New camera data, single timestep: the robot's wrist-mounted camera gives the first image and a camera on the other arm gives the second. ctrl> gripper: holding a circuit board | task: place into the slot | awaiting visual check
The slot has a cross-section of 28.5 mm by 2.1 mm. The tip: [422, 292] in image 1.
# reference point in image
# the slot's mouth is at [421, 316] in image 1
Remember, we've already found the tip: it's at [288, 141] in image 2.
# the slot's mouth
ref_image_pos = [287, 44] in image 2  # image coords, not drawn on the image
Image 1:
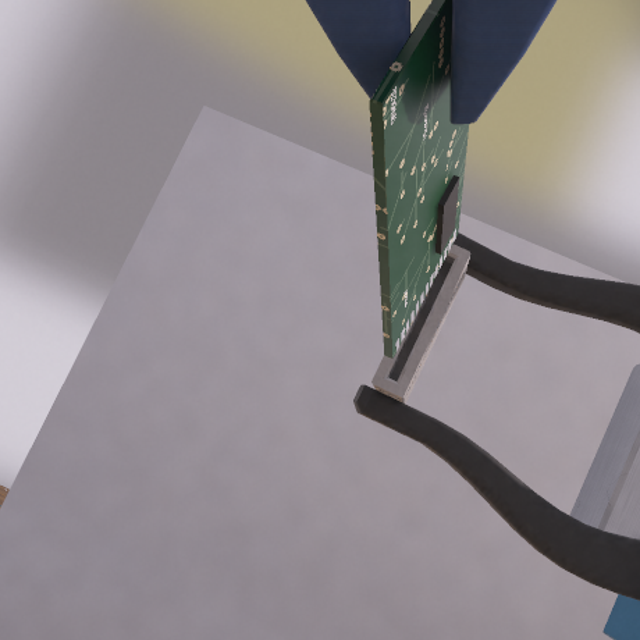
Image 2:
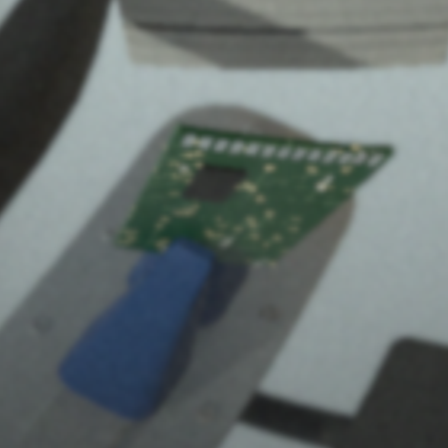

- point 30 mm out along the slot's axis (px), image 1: [422, 285]
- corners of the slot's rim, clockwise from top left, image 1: [446, 253], [455, 258], [396, 381], [387, 376]
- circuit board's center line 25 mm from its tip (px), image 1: [425, 215]
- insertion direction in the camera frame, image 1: [-0.02, 0.15, 0.99]
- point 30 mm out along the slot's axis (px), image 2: [287, 162]
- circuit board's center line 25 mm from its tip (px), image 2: [243, 196]
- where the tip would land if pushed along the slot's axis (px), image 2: [288, 45]
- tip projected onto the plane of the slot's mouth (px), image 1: [421, 317]
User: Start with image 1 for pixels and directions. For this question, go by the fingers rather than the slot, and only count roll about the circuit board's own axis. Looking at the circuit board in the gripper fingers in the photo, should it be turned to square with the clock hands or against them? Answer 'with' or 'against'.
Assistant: against
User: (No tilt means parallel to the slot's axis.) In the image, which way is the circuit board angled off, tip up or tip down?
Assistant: Tip down
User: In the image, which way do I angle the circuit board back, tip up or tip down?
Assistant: Tip up
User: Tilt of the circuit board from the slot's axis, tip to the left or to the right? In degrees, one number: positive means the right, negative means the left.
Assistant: -0.5
